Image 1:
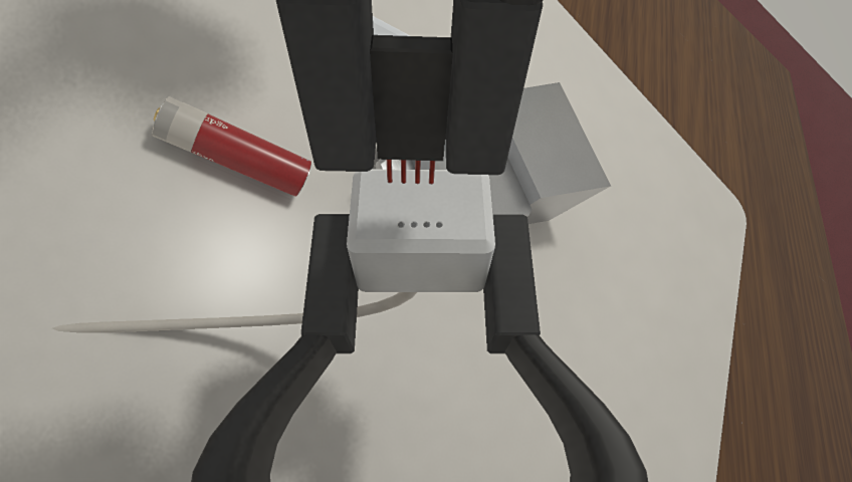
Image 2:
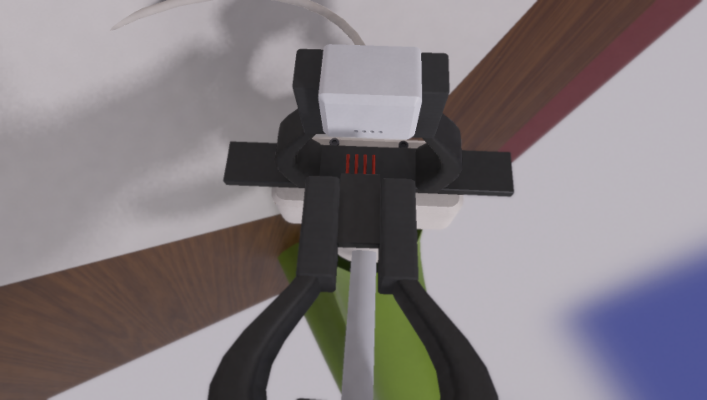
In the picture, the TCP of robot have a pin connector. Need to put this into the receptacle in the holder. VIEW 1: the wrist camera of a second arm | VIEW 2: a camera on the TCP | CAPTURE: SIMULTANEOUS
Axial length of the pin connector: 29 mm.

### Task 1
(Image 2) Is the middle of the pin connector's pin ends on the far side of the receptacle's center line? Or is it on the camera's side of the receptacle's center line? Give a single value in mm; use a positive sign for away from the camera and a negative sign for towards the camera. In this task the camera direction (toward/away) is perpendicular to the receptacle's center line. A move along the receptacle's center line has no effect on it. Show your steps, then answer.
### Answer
Image 2: tip at (360, 155), receptacle at (367, 131)
Image 1: tip at (410, 181), receptacle at (419, 224)
Let g be the gap along the axis, d the offset away from image 2's camera, and s the offset to the right in image 2
s ≈ -1.8 mm
In image 2 it looks 7.0 mm out along the axis: 0.84 g + 0.55 d = 7.0
In image 1 it looks 7.8 mm out along the axis: 0.54 g - 0.84 d - 0.02 s = 7.8
Solving: g = 10.1 mm, d = -2.7 mm
Final answer: -2.7
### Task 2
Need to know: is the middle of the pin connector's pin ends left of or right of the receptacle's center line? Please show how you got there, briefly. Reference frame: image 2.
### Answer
Tip at (360, 155), receptacle at (367, 131)
Gap along the axis ≈ 10.2 mm
Pushed straight in, it lands at (362, 126)
Its miss has a component of 5.7 px left
Scale that way ≈ 3.23 px/mm
Offset = 5.7 / 3.23 = 1.8 mm
Final answer: left
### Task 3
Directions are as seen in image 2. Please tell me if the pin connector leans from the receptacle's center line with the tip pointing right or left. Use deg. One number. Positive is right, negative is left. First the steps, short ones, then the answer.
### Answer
Tip at (360, 155)
20 mm back along its center line: (359, 216)
If it were straight, that would be at (357, 217)
The difference has a component of 1.5 px right
At about 3.62 px/mm, that's 1.5 / 3.62 = 0.4 mm
Its tail end leans asin(0.4 / 20) = 1° that way, so its tip points left
Final answer: -1
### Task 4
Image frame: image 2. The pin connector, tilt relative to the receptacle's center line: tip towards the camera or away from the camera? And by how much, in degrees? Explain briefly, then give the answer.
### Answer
Tip at (360, 155)
20 mm back along its center line: (359, 216)
If it were straight, that would be at (357, 217)
The difference has a component of 1.6 px towards the camera
At about 1.33 px/mm, that's 1.6 / 1.33 = 1.2 mm
Its tail end leans asin(1.2 / 20) = 3° that way, so its tip points away from the camera
Final answer: away, 3°
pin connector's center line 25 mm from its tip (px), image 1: (411, 65)
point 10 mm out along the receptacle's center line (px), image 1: (419, 194)
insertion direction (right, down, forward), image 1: [-0.01, 0.51, 0.86]
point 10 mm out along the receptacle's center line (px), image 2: (366, 159)
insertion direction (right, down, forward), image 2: [0.05, -0.91, 0.40]
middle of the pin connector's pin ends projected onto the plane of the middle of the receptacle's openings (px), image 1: (411, 212)
